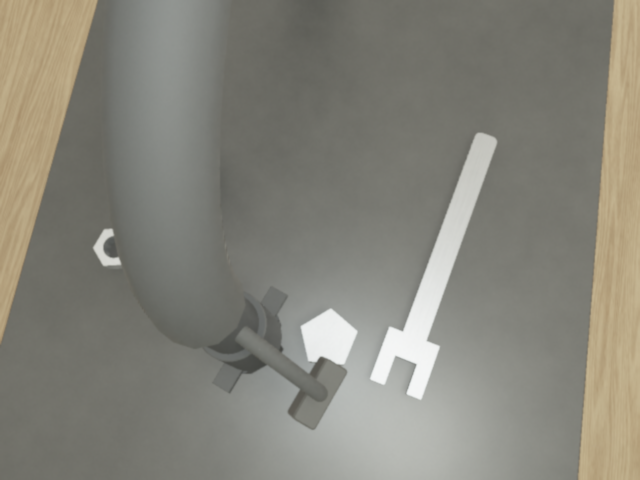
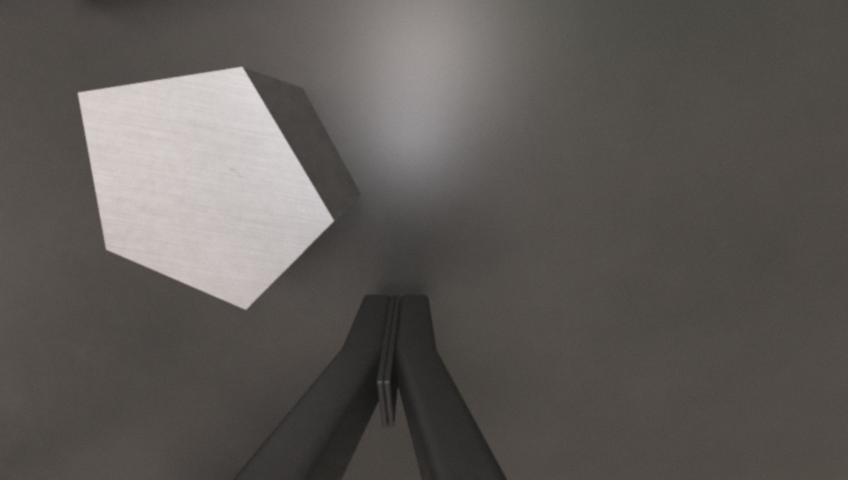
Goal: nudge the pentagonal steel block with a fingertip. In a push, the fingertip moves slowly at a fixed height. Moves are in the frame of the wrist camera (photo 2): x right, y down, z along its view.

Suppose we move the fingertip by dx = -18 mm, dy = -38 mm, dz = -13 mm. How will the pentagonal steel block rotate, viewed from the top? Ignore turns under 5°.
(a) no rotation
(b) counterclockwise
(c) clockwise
b

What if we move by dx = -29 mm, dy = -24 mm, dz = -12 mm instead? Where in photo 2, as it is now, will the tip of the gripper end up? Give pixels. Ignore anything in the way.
(292, 242)

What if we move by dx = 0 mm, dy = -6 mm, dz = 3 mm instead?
(397, 296)
